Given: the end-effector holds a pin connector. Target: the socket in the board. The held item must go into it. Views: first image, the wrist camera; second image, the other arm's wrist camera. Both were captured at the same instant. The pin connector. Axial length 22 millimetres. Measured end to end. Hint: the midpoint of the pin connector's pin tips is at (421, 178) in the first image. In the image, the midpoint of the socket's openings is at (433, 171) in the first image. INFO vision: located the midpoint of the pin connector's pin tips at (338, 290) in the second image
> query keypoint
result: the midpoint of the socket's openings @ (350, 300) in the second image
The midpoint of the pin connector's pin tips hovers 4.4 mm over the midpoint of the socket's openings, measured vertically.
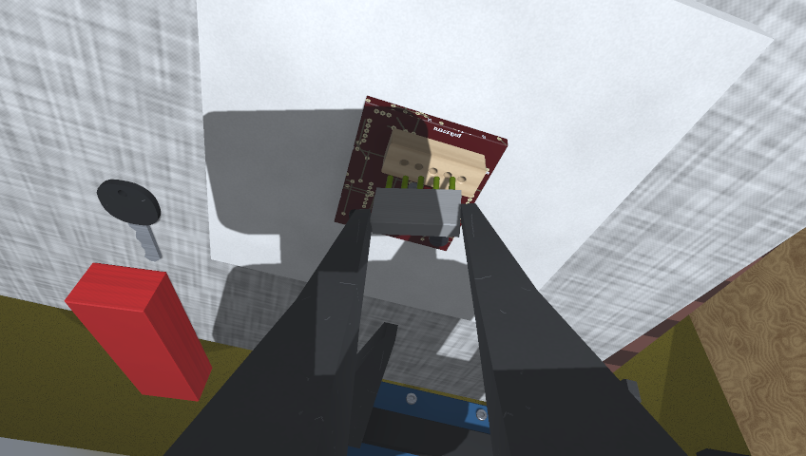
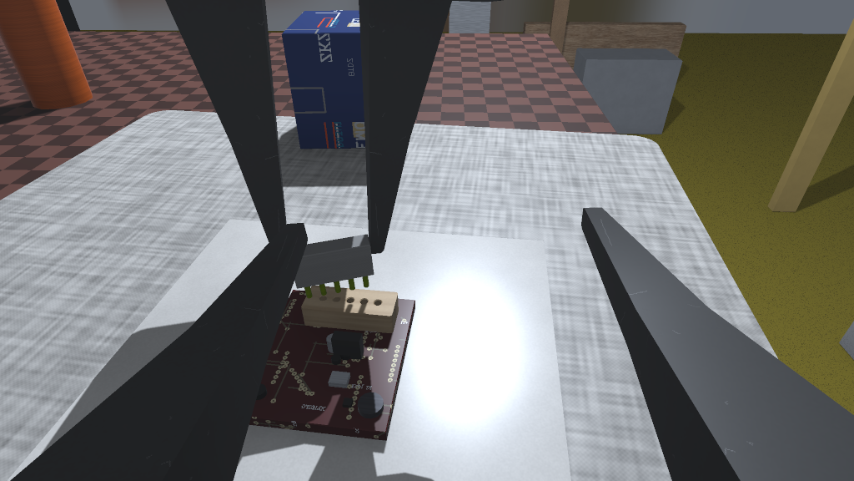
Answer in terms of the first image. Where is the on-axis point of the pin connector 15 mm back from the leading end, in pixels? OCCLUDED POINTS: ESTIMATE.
(416, 212)
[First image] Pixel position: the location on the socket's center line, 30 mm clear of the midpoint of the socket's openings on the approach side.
(429, 237)
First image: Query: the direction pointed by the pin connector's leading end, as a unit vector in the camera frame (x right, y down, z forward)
[0.11, -0.78, 0.61]
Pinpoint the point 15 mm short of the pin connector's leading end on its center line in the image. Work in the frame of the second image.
(332, 260)
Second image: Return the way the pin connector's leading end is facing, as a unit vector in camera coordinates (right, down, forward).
[0.02, 0.75, 0.66]
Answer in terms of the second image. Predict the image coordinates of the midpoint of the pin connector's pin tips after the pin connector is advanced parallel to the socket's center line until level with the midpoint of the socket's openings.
(339, 300)
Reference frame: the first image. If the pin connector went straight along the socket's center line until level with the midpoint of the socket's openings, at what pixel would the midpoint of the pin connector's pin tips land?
(421, 169)
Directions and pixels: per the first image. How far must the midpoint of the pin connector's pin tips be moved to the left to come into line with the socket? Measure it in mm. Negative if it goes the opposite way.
-3.8
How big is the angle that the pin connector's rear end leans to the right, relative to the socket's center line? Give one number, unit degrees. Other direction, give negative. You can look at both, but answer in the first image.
-2
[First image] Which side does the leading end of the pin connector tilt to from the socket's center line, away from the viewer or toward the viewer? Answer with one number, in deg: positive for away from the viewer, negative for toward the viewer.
-6
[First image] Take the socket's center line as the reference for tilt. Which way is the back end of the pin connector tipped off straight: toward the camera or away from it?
The back end is tipped away from the camera.
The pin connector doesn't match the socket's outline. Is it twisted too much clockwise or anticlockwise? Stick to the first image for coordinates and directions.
anticlockwise
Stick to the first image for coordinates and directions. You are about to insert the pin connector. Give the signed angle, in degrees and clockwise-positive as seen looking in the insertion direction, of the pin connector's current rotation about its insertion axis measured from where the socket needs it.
-21°
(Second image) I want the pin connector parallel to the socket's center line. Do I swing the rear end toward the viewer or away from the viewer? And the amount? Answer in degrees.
6° away
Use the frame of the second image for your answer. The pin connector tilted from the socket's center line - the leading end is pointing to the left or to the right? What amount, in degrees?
2° right
